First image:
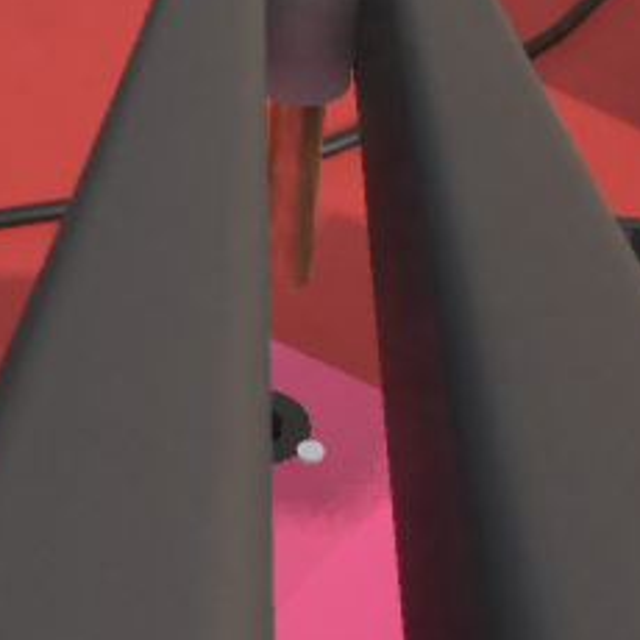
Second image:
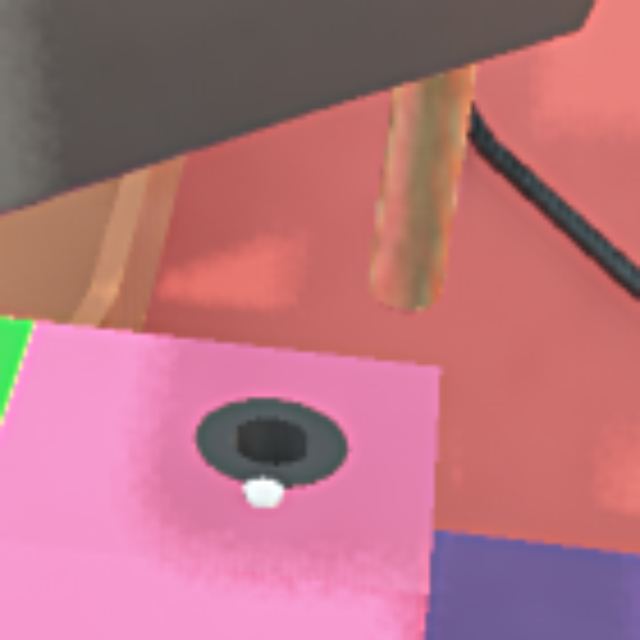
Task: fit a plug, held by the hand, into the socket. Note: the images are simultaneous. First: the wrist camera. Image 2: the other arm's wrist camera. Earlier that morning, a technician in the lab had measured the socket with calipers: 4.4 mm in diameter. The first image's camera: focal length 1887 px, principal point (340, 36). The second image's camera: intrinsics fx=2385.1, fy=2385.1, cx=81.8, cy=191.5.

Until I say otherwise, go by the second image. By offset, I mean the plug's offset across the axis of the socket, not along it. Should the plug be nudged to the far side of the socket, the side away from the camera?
No
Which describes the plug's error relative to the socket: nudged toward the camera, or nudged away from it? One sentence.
It's nudged away from the camera.
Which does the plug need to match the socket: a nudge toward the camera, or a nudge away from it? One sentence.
It needs a nudge toward the camera.
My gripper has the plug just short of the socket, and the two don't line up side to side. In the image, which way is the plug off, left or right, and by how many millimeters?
Right, 6.3 mm
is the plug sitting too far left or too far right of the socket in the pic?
too far right
